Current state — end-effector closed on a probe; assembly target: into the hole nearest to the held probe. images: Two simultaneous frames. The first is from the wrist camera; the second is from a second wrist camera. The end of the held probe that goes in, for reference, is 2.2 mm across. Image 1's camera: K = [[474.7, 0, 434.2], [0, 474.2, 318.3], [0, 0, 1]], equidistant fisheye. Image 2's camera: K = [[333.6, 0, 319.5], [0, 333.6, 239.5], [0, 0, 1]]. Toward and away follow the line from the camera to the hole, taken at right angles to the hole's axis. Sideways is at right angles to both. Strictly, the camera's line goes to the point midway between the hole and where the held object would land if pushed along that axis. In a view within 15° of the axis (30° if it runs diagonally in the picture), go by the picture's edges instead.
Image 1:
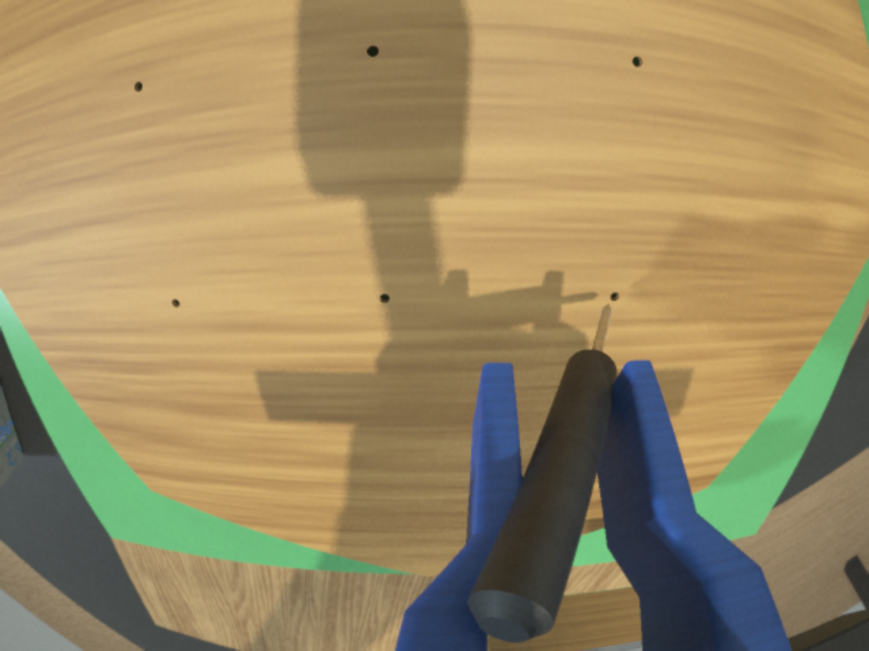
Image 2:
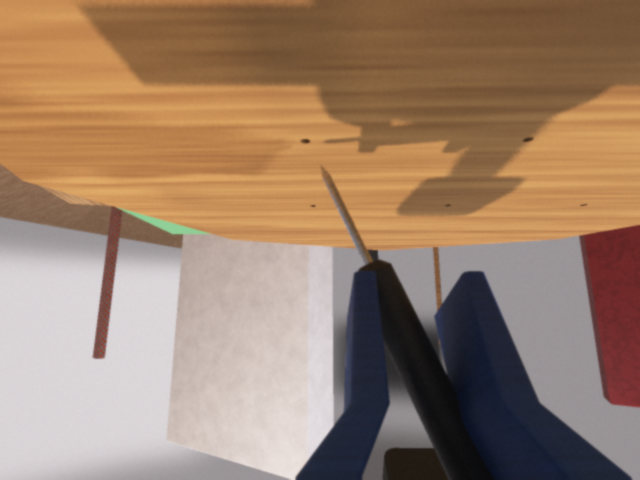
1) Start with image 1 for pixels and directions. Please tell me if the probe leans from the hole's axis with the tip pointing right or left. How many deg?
18° right
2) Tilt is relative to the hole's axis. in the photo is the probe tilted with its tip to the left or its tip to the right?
right
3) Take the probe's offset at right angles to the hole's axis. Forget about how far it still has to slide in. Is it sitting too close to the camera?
Yes
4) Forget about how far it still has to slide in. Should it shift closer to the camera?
No
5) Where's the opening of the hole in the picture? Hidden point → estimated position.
[614, 296]
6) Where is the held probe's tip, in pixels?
[608, 304]
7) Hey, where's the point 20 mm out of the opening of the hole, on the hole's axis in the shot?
[645, 337]
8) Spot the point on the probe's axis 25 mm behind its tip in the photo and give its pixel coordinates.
[594, 359]
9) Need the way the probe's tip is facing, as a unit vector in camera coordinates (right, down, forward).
[0.41, -0.44, 0.80]
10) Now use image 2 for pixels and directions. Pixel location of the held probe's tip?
[321, 165]
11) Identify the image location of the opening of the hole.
[305, 141]
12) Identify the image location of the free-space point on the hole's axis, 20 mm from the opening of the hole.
[304, 218]
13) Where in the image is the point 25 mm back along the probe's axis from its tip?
[364, 255]
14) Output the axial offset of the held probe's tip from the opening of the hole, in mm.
6
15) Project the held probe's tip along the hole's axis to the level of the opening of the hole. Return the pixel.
[321, 142]
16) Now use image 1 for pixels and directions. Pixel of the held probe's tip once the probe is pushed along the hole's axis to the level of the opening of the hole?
[600, 293]
